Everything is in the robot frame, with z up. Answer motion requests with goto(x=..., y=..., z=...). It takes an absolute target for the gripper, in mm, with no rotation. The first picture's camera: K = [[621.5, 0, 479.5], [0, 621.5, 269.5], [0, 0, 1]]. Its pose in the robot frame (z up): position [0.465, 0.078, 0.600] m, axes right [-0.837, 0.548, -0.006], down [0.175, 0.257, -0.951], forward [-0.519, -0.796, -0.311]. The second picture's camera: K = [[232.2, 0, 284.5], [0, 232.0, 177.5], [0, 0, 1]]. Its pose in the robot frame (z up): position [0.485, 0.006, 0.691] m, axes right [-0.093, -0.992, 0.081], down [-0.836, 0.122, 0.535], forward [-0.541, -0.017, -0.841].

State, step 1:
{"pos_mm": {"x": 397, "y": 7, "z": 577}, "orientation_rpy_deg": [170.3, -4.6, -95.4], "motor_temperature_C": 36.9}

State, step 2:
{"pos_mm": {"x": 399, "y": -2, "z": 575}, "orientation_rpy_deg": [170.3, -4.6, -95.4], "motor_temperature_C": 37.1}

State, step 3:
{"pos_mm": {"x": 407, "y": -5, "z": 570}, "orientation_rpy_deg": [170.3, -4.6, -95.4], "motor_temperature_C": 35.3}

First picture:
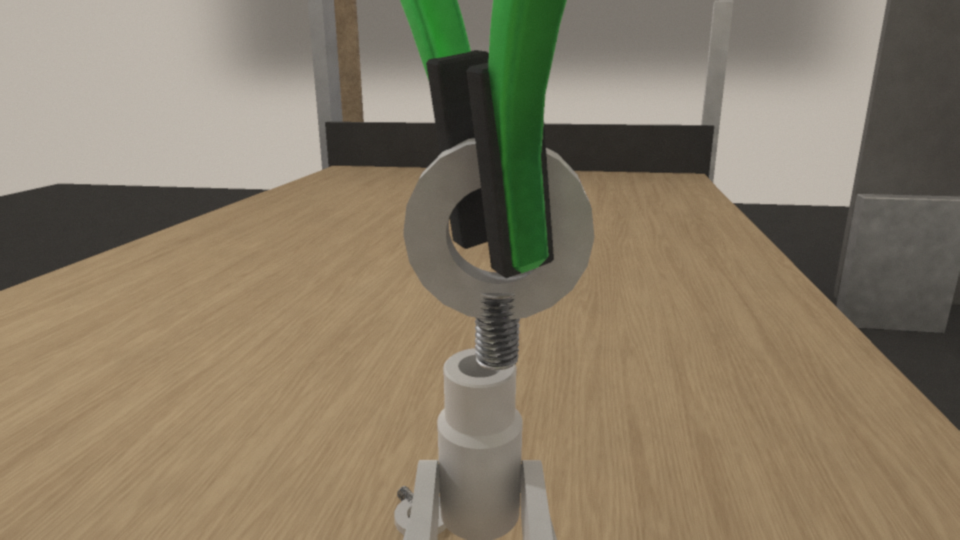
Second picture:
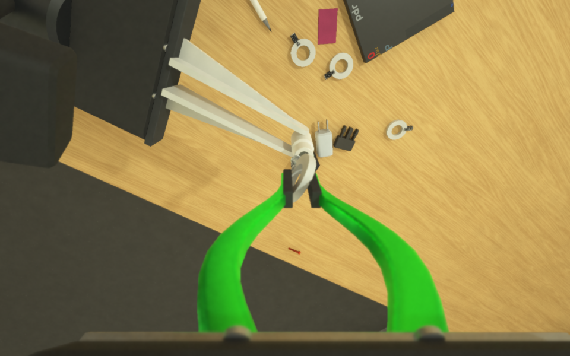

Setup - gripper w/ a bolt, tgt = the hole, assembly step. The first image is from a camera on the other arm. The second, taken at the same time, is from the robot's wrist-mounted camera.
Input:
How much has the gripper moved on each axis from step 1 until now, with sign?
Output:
{"x": 10, "y": -12, "z": -7}
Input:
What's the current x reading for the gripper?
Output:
407
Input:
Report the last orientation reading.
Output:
[170.3, -4.6, -95.4]
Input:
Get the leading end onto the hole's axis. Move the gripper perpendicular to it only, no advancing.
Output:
goto(x=407, y=-11, z=570)
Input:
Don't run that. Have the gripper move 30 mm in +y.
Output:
goto(x=407, y=25, z=570)
